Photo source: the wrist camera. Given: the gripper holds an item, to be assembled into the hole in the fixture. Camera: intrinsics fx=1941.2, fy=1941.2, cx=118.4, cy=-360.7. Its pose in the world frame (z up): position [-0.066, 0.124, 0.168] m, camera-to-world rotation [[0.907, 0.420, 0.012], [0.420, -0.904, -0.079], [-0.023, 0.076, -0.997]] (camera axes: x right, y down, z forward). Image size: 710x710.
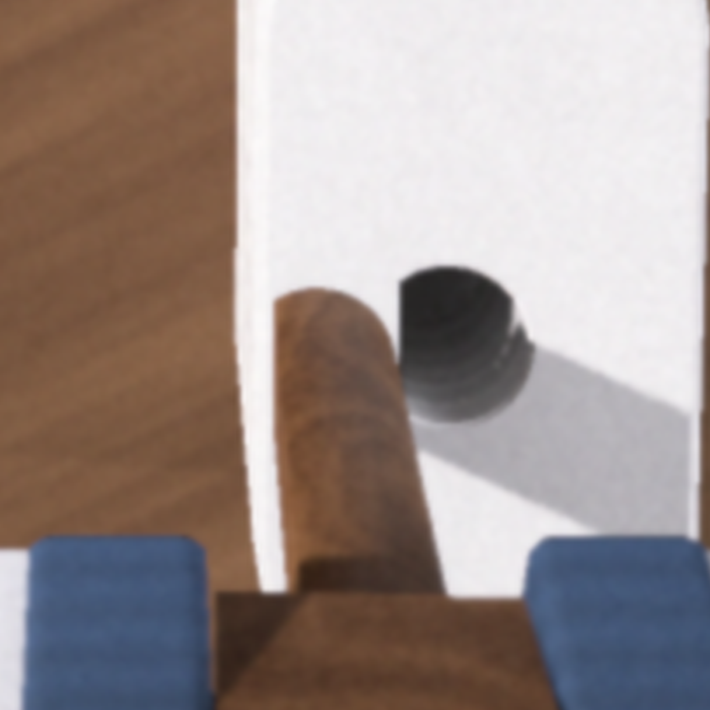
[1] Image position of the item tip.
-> [317, 361]
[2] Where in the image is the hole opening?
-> [448, 346]
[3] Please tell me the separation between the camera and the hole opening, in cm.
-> 13.2 cm
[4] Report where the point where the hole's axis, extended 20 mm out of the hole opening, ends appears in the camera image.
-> [503, 513]
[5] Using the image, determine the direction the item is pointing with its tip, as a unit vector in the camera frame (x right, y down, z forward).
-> [0.04, -0.11, 0.99]
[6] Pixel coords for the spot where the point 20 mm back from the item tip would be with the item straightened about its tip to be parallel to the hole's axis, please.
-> [348, 540]
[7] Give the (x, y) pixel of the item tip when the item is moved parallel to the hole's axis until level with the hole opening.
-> [310, 324]
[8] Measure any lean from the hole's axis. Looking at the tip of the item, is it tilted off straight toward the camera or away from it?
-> Toward
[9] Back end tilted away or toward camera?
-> away
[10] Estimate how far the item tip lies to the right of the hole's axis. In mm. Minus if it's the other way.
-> -8.0
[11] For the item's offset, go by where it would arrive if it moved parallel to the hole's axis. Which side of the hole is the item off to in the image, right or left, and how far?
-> Left, 8.0 mm
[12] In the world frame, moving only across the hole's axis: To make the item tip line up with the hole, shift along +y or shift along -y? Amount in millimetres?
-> +y, 2.4 mm
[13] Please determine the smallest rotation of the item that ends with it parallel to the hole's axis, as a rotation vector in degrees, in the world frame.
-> [-2, 0, 0]
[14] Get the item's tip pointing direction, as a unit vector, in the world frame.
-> [0.00, 0.04, -1.00]
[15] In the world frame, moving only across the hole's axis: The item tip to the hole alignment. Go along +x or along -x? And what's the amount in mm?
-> +x, 8.4 mm
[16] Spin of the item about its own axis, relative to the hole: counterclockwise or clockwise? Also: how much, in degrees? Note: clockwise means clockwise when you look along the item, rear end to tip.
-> 0°
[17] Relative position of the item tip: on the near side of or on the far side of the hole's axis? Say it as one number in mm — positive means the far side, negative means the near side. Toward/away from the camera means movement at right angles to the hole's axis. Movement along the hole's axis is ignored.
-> -3.5
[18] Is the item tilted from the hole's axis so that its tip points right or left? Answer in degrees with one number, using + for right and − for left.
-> 1
